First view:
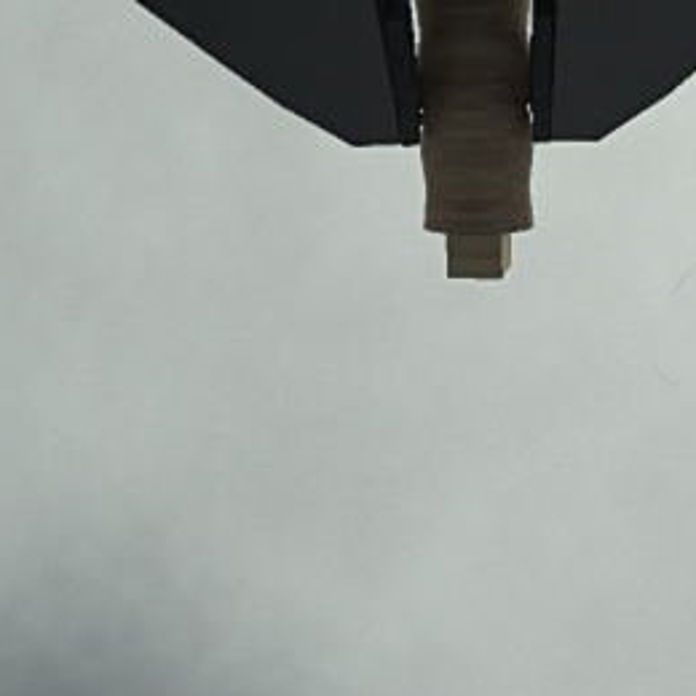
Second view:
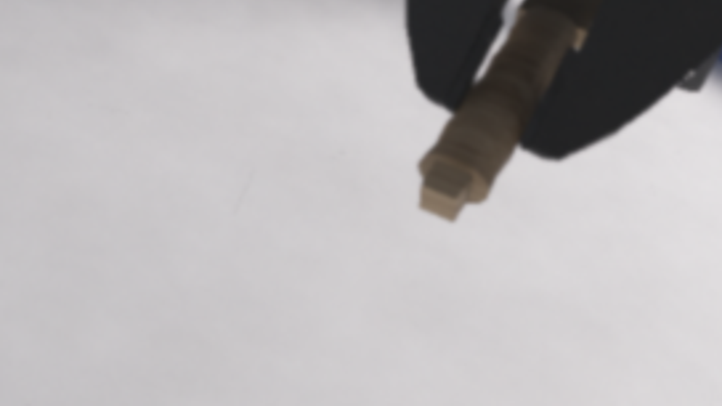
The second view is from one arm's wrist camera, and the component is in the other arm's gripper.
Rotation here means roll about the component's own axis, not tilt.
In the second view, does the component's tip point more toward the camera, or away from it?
toward
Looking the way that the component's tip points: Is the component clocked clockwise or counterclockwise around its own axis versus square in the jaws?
clockwise
